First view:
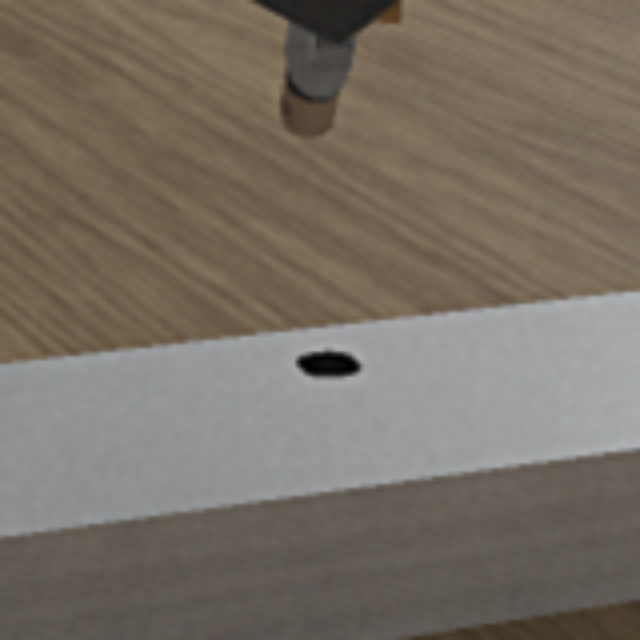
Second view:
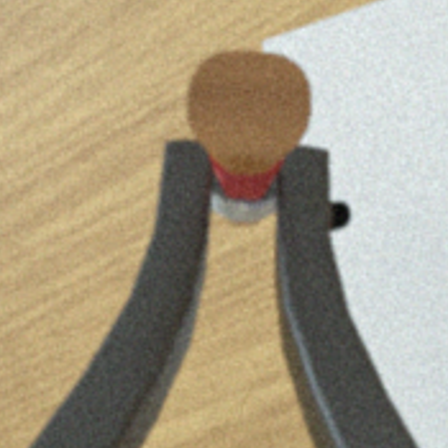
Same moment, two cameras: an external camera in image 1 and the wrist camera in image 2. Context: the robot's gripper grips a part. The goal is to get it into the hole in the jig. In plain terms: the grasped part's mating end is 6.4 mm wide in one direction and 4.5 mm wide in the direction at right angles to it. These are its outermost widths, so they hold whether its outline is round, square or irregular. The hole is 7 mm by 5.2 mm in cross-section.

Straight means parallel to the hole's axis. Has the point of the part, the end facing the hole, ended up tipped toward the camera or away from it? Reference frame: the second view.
Away from it

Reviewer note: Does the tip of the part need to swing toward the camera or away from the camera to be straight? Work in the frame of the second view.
The tip needs to swing 33° toward the camera.

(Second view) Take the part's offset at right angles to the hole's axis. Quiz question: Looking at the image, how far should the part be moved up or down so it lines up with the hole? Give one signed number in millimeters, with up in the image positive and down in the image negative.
+2.2 mm

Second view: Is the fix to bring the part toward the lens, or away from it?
Toward the lens, 3.8 mm.

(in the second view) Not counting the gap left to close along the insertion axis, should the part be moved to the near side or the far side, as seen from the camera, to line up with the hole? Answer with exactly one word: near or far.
near

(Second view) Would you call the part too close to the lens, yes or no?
No

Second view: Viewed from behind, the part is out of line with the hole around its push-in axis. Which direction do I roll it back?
Counterclockwise

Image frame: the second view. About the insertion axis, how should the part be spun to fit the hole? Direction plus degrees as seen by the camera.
CCW 10°

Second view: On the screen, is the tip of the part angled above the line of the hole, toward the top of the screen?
No
